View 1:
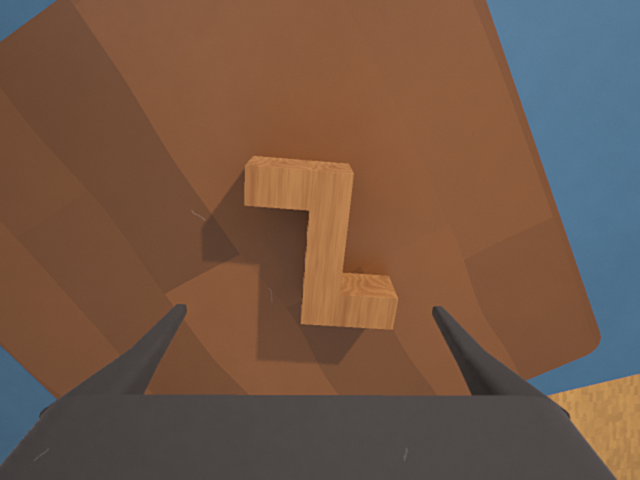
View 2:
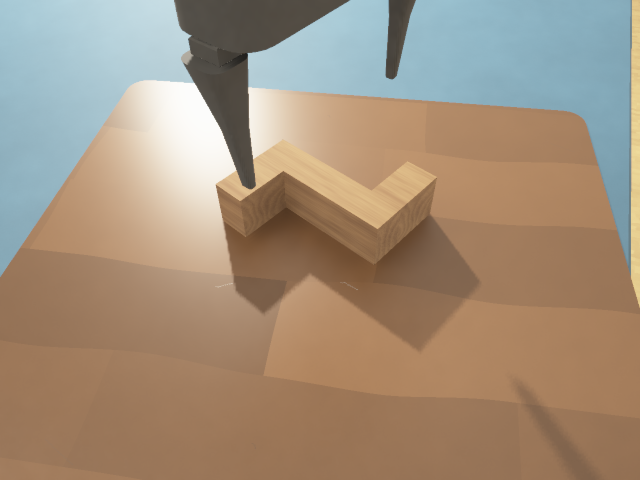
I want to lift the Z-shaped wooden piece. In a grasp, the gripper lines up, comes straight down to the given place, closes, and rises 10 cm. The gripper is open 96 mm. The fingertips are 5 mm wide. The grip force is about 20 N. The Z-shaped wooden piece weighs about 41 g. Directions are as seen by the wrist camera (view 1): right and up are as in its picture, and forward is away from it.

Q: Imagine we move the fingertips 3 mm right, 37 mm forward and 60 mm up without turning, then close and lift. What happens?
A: It's held firmly, and lifts cleanly.

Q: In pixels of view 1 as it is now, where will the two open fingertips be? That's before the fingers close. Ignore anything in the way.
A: (219, 171) and (416, 174)

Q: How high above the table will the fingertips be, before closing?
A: 11 mm

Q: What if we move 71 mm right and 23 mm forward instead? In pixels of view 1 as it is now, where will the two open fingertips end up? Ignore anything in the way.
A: (361, 299) and (572, 301)

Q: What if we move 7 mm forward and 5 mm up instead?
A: (191, 292) and (426, 294)
